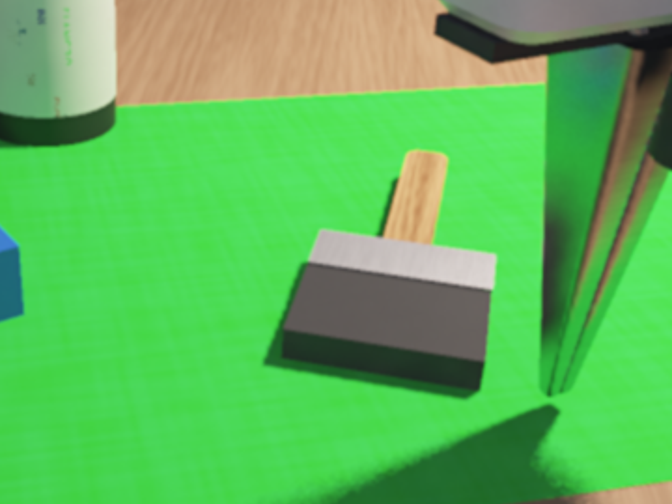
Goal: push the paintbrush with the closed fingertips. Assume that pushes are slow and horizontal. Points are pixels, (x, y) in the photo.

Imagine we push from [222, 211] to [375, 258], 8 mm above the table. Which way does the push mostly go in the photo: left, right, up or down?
right

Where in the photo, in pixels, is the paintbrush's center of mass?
[401, 270]

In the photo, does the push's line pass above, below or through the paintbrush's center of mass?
Through it

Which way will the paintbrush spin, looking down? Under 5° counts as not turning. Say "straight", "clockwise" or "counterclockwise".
straight
